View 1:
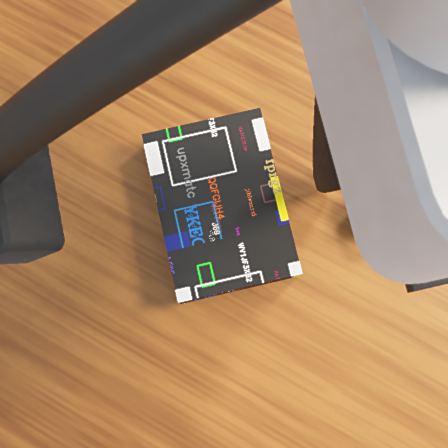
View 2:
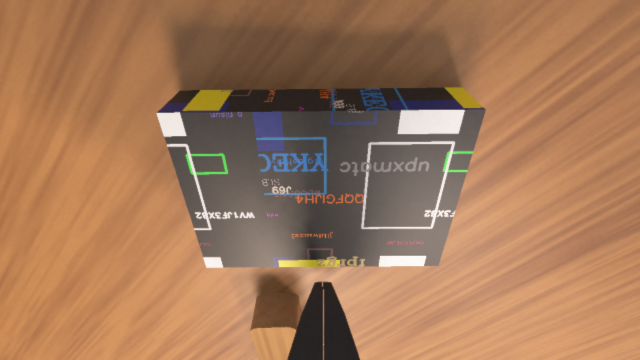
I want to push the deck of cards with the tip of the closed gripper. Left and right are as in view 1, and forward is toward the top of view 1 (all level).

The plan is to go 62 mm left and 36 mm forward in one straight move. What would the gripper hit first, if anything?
The deck of cards
